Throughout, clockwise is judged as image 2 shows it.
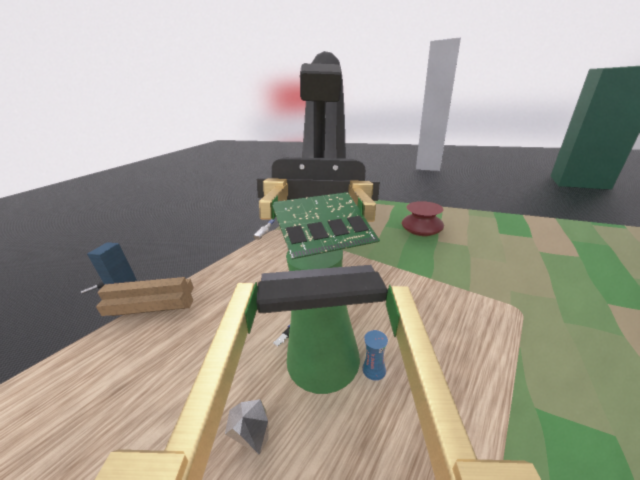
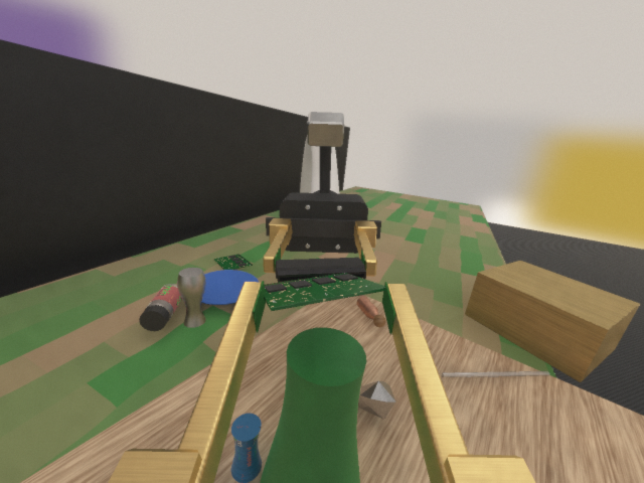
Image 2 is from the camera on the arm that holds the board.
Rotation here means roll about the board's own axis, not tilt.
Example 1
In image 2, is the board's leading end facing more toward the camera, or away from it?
Away

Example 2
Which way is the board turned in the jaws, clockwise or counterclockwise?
Counterclockwise

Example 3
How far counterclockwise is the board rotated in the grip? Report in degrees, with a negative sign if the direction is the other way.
5
